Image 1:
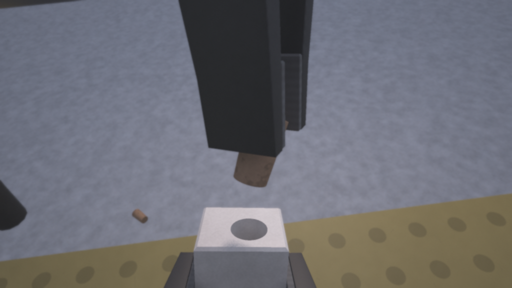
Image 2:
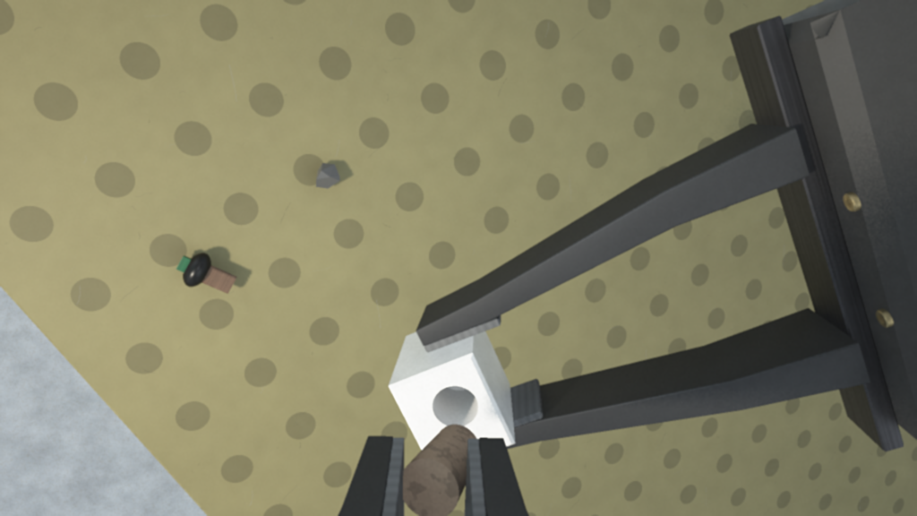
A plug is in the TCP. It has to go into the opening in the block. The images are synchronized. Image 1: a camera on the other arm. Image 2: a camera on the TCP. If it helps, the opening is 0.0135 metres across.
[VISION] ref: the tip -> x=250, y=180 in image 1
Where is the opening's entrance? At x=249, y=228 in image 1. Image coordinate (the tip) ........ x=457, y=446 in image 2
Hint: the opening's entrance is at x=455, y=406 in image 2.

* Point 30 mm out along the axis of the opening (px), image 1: x=251, y=151
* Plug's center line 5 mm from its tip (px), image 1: x=254, y=166
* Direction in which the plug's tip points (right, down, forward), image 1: [-0.27, 0.95, 0.17]
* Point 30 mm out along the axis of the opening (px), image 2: x=448, y=472
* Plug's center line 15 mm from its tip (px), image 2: x=439, y=473
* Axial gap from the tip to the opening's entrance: 0.020 m
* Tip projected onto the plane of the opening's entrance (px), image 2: x=460, y=405
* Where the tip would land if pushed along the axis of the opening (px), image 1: x=248, y=231

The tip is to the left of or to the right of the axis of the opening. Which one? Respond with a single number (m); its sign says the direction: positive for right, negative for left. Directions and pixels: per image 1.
0.000

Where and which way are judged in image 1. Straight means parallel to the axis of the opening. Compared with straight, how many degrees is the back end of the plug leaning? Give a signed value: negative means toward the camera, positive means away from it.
+8.7°

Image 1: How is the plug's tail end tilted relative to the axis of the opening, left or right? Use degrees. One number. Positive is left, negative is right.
-14.0

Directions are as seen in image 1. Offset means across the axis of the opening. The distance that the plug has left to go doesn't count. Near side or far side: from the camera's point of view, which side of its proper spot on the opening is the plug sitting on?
Near side

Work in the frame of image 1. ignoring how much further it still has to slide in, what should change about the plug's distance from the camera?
make it farther

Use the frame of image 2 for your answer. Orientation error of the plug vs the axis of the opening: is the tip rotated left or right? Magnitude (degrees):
Right, 13.9 degrees

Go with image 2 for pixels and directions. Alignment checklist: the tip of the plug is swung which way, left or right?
right
